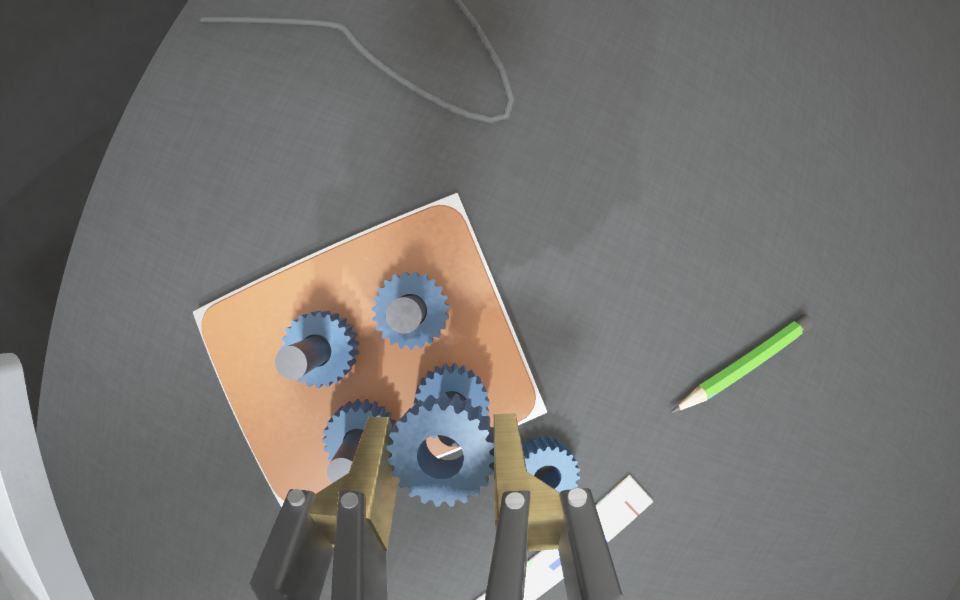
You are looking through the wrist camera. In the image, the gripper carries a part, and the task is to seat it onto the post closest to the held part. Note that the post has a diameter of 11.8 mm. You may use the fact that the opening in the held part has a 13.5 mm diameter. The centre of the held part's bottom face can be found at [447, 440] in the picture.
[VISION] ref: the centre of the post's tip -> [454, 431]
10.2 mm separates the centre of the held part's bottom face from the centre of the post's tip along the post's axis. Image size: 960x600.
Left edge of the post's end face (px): [436, 432]
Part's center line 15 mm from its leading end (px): [440, 455]
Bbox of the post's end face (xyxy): [436, 414, 471, 447]
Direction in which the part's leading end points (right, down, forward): [0.05, 0.00, 1.00]
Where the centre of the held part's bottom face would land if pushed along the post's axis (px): [446, 430]
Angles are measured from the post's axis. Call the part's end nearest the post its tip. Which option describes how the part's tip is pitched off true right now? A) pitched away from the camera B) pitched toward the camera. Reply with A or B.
A
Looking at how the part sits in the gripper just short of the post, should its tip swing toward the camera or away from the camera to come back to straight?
Its tip should swing 2.0° toward the camera.
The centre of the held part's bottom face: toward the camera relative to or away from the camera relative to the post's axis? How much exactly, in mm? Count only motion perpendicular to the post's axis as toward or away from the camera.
0 mm
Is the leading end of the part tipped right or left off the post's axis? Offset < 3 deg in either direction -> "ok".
Right
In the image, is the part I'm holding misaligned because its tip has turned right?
Yes
